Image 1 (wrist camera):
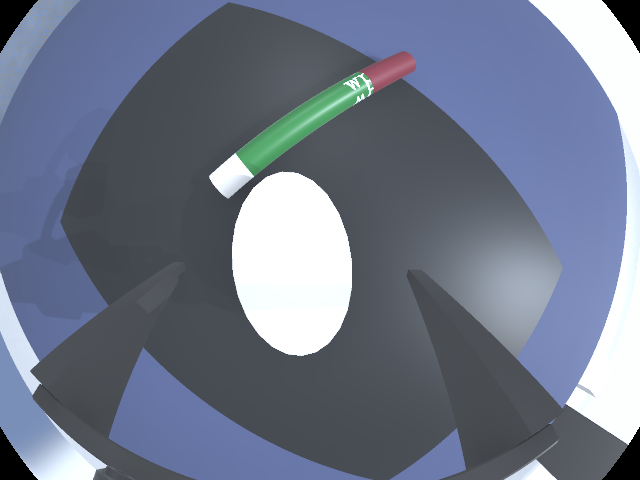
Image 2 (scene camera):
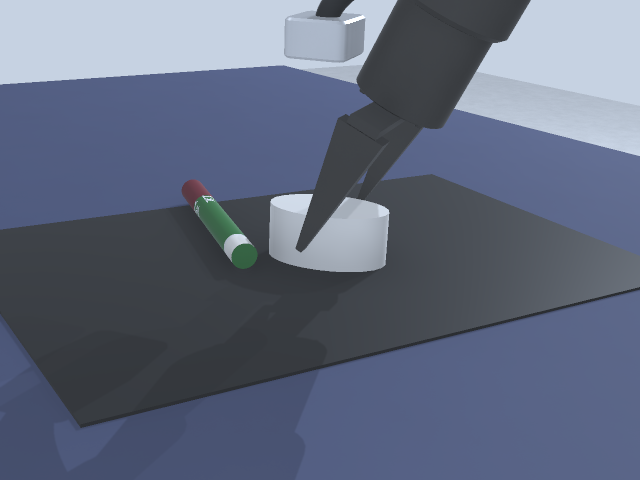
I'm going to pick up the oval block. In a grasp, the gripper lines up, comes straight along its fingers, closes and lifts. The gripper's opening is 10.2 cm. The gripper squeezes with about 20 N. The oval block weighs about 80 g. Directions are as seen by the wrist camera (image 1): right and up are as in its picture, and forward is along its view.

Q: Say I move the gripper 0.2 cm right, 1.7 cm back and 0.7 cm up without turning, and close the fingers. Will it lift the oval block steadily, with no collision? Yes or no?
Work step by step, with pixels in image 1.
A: Open fingertips: (166, 252) and (427, 260)
Their height above the table: 4.0 cm
Way in: clear.
Between the pads: nothing. They close 0.6 cm short of it.
Answer: No
